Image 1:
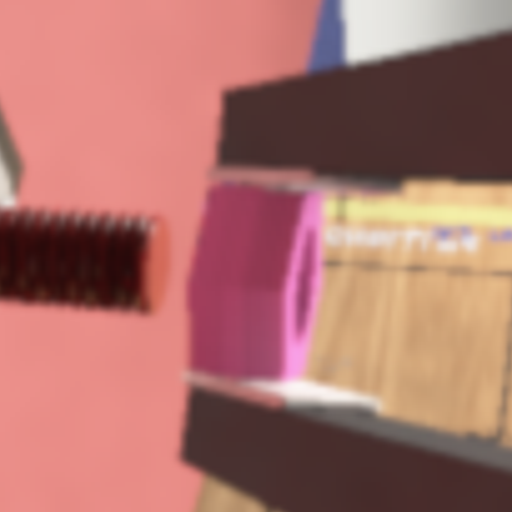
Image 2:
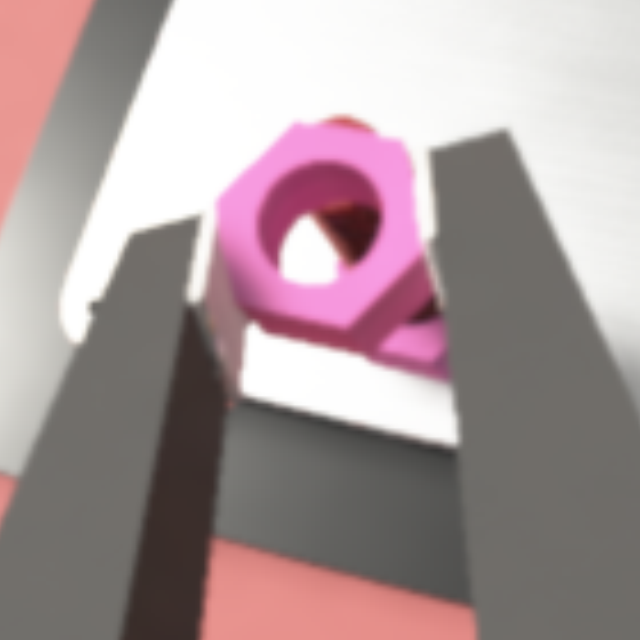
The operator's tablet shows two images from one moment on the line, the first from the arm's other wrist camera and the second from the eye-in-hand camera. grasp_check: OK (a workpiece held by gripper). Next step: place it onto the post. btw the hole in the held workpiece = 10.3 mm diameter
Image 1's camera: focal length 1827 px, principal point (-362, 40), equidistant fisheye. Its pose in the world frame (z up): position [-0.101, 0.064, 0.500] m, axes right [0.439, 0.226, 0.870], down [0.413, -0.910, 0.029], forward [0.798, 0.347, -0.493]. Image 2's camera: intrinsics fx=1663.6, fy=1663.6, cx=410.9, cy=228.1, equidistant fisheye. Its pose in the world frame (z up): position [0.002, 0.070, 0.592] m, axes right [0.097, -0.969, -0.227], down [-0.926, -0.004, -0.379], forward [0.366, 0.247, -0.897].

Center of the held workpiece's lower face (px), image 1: (209, 275)
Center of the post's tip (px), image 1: (159, 265)
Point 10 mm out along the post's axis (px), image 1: (263, 272)
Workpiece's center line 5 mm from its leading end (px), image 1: (265, 282)
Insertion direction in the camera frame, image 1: [-0.87, -0.03, 0.49]
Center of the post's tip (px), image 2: (334, 161)
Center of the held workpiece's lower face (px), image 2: (343, 259)
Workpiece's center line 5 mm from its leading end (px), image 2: (329, 236)
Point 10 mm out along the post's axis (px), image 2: (302, 112)
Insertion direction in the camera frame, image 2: [0.23, 0.38, 0.90]
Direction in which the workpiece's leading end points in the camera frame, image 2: [0.18, 0.38, 0.91]
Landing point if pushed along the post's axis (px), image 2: (366, 290)
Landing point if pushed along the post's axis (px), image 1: (126, 270)
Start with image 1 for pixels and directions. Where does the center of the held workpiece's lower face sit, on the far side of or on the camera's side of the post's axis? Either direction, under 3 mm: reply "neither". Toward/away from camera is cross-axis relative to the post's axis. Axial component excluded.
Camera's side
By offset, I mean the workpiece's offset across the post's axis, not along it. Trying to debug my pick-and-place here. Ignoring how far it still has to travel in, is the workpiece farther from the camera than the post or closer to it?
Closer
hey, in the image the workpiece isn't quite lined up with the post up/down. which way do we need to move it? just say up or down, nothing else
up
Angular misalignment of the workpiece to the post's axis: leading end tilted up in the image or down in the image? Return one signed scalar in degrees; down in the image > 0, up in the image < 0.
-2
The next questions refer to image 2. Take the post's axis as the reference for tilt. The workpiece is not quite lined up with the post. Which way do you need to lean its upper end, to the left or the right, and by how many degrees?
To the left, 3°
